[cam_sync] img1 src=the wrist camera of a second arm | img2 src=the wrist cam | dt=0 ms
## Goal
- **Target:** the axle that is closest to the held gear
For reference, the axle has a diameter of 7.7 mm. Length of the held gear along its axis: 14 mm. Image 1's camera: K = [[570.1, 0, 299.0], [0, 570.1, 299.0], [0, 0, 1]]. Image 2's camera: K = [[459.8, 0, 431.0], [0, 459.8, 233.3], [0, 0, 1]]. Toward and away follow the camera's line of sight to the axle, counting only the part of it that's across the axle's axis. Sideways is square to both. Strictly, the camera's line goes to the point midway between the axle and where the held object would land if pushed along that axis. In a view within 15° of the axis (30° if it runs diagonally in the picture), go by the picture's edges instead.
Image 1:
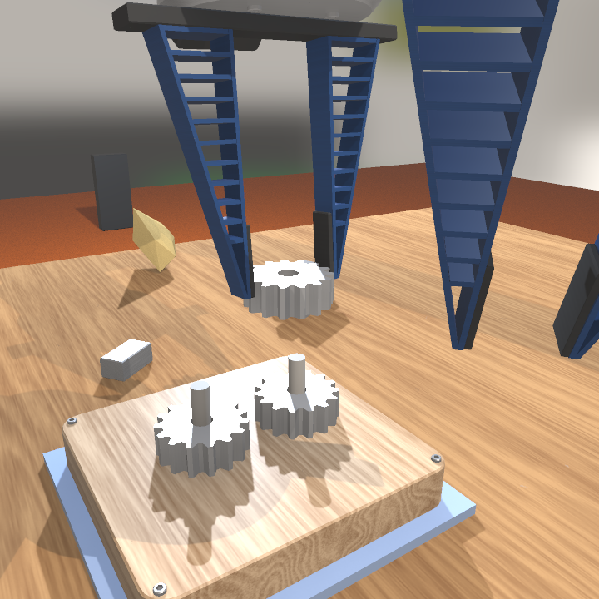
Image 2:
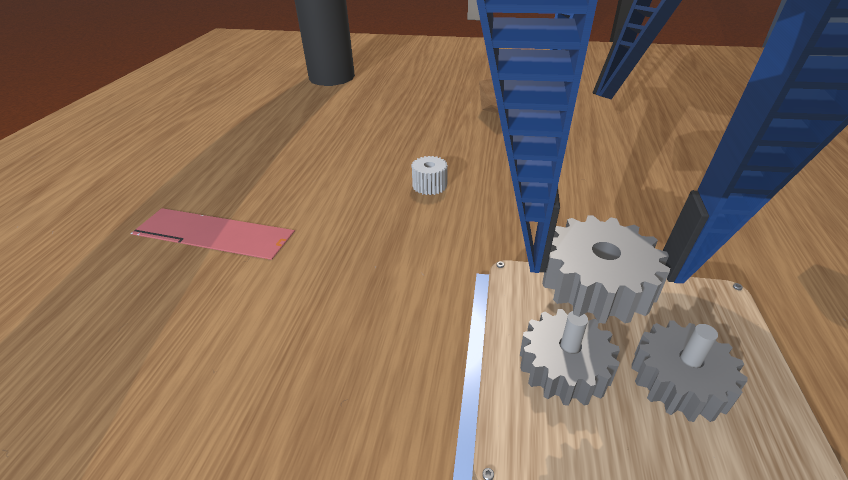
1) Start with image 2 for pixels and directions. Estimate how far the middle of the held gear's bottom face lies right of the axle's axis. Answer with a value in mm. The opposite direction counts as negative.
3.0
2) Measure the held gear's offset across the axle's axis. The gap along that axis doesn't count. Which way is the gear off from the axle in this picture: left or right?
right
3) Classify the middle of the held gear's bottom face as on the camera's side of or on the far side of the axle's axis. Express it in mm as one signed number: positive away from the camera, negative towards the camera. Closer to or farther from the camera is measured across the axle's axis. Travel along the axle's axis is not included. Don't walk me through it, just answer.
-3.7
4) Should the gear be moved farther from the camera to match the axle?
Yes
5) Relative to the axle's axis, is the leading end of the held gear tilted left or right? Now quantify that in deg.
0°
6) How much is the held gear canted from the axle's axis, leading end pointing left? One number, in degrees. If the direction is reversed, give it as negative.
0
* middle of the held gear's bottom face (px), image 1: [288, 302]
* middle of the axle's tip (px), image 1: [296, 357]
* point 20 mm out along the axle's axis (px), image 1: [297, 315]
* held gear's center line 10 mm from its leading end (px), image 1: [288, 281]
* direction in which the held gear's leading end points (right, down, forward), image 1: [-0.01, 0.94, 0.35]
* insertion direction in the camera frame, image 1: [-0.01, 0.94, 0.35]
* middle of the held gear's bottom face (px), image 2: [597, 280]
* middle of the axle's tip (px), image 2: [577, 318]
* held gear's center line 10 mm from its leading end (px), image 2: [603, 259]
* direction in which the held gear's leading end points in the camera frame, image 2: [0.02, 0.78, 0.63]
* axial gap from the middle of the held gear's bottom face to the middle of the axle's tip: 25.1 mm
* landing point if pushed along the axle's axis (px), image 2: [583, 327]
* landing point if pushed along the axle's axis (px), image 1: [288, 354]
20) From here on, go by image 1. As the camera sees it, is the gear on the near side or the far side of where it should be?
the far side
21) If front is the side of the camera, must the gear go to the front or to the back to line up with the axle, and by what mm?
To the front, 2.7 mm.
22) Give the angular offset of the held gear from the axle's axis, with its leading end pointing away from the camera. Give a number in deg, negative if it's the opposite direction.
0
